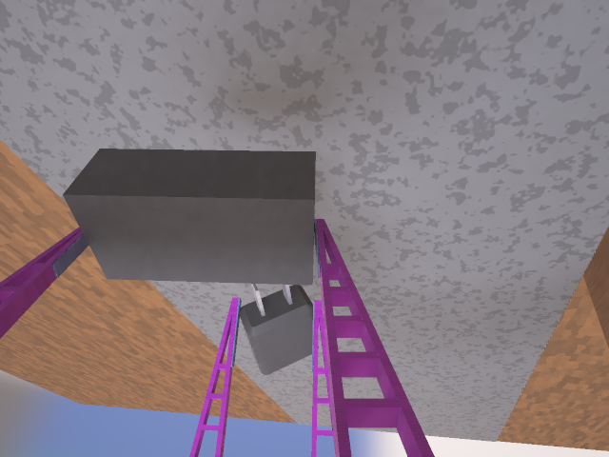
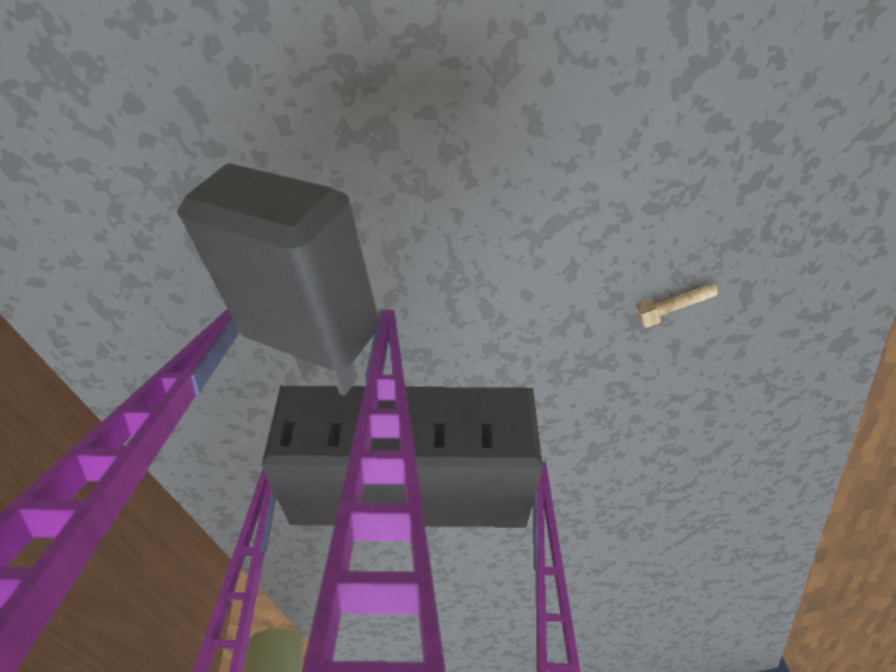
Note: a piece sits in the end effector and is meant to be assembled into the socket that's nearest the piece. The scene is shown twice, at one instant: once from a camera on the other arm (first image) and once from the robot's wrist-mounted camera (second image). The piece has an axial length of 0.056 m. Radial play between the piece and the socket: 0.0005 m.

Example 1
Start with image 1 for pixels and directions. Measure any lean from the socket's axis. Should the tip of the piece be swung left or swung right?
It should be swung right.
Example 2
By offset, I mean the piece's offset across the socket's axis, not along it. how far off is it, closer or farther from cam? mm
farther, 8.0 mm
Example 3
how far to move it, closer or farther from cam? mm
closer, 8.0 mm
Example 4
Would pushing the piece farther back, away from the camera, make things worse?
Yes
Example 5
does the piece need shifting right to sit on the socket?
yes
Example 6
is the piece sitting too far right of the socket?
no
